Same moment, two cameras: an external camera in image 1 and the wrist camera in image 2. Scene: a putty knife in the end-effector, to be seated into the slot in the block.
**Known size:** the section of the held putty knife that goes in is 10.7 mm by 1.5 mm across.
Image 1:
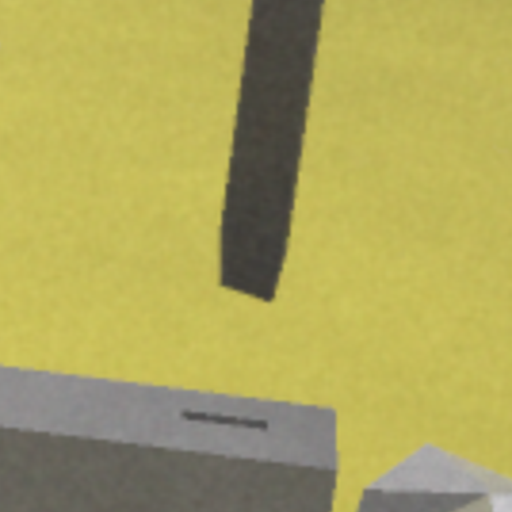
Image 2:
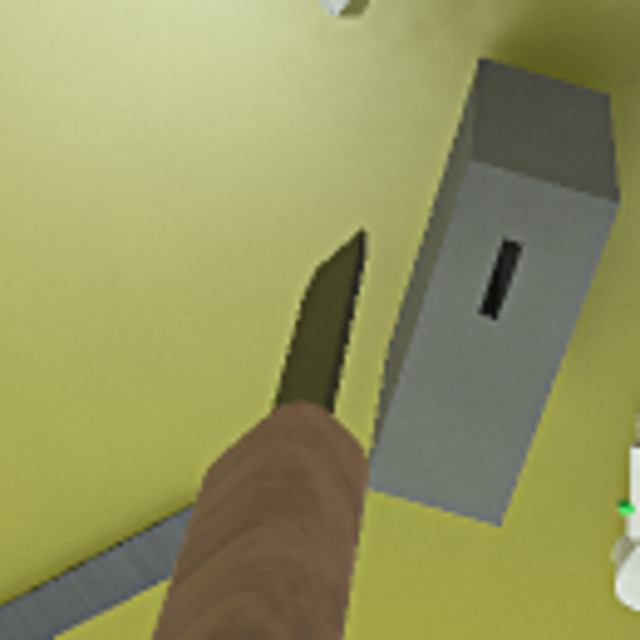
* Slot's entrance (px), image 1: (224, 420)
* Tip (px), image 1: (245, 293)
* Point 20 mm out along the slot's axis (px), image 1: (242, 286)
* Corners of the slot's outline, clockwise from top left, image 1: (181, 410), (267, 421), (267, 429), (180, 418)
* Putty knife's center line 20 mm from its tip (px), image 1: (264, 163)
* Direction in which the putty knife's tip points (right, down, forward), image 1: [-0.10, 0.93, 0.36]
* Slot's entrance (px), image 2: (500, 279)
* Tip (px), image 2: (340, 250)
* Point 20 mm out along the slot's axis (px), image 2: (498, 332)
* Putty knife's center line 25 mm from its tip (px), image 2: (324, 317)
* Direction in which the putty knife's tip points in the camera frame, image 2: [0.13, -0.52, 0.85]
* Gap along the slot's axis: 10.5 mm
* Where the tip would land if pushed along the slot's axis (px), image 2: (346, 225)
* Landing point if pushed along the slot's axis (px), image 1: (236, 359)
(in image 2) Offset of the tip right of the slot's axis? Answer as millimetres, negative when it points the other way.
-23.2
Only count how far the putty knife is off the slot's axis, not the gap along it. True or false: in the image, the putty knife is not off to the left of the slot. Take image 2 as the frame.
False
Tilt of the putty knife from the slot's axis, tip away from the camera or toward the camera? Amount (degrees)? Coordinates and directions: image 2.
0°
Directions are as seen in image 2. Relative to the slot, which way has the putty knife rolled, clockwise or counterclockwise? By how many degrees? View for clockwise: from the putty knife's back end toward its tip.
31° clockwise
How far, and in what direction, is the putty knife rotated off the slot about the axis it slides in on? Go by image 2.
31 degrees clockwise
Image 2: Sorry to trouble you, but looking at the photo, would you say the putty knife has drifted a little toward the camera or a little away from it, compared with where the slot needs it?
toward
